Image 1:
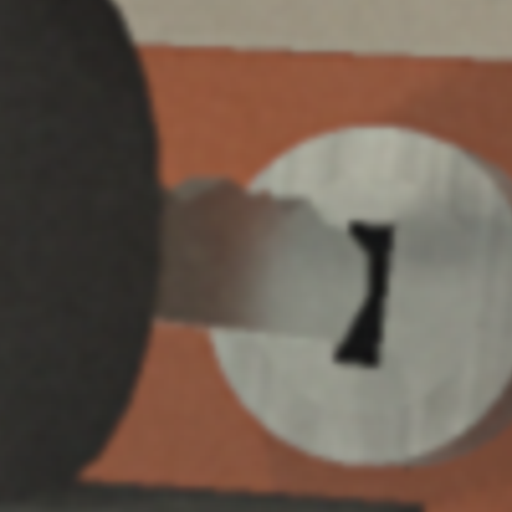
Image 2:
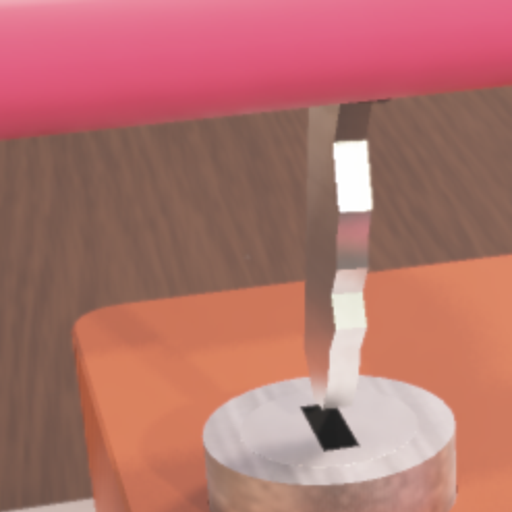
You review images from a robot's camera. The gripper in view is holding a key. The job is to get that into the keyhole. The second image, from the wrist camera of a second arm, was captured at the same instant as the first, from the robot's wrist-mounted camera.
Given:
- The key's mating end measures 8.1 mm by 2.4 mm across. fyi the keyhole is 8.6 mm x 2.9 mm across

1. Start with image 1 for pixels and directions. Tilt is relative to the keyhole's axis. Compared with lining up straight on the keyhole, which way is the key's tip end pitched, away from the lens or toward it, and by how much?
Toward the lens, 5°
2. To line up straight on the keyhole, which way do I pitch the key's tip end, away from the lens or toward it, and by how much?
Away from the lens, 5°
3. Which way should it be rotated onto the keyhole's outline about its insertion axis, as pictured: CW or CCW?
CW
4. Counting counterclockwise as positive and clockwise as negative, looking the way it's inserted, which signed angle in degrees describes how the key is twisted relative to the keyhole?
4°
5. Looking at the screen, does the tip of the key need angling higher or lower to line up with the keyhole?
Lower
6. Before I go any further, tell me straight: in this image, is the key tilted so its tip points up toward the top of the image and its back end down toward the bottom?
Yes
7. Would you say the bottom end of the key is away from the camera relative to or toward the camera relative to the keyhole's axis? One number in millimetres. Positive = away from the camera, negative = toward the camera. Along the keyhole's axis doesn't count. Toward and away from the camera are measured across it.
0
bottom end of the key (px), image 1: (346, 276)
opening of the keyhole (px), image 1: (364, 294)
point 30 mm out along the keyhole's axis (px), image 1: (143, 244)
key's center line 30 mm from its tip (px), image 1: (71, 229)
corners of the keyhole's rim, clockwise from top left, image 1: (349, 220), (396, 224), (379, 369), (332, 364)
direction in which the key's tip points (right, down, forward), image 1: [0.63, 0.10, 0.77]
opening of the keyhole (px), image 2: (329, 426)
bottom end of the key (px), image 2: (332, 401)
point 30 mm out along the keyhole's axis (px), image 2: (306, 47)
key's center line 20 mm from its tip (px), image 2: (339, 150)
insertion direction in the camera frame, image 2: [0.02, 0.88, 0.47]
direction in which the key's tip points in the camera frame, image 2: [-0.06, 0.90, 0.43]
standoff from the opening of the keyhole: 2 mm
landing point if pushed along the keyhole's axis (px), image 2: (334, 430)
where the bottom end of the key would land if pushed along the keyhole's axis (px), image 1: (362, 279)
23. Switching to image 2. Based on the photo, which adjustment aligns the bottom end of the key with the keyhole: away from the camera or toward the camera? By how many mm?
away, 1 mm
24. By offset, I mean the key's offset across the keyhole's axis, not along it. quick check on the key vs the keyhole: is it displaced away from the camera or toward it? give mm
toward the camera, 1 mm
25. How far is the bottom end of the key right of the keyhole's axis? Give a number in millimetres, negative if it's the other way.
0
